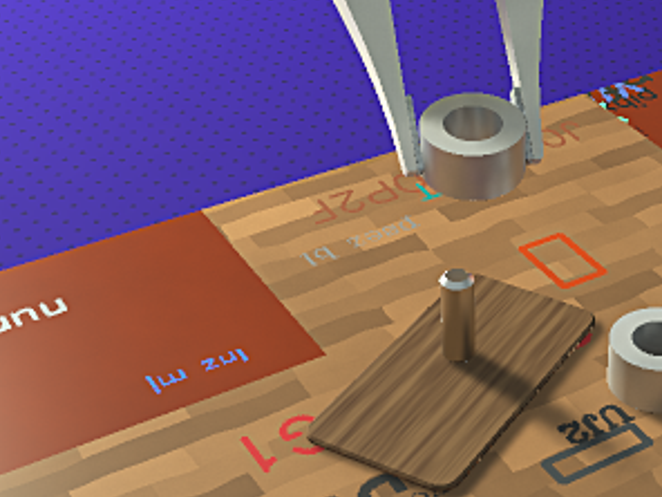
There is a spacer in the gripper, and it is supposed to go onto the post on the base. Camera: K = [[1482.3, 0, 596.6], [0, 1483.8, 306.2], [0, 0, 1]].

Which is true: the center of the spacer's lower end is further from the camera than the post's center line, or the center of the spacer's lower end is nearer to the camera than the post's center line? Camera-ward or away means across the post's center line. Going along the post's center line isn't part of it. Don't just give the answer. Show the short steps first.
Leading end at (473, 169), post at (456, 275)
Gap along the axis ≈ 28.9 mm
Pushed straight on, it lands at (474, 241)
Its miss has a component of 33.8 px further from the camera
Scale that way ≈ 1.68 px/mm
Offset = 33.8 / 1.68 = 20.1 mm
So: further

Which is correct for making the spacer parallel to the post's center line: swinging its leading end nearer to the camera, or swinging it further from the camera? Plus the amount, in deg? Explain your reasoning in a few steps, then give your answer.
Leading end at (473, 169)
10 mm back along its center line: (473, 144)
If it were straight, that would be at (472, 143)
The difference has a component of 1.6 px nearer to the camera
At about 1.55 px/mm, that's 1.6 / 1.55 = 1.0 mm
Its rear end leans asin(1.0 / 10) = 6° that way, so its leading end points further from the camera
So: nearer, 6°

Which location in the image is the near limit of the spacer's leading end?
(474, 201)

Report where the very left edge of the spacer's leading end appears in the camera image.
(421, 169)

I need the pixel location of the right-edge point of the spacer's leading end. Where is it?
(525, 168)

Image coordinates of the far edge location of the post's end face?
(456, 268)

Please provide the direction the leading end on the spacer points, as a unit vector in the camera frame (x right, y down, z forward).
[-0.05, 0.73, 0.68]

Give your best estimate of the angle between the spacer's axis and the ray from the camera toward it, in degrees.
53°
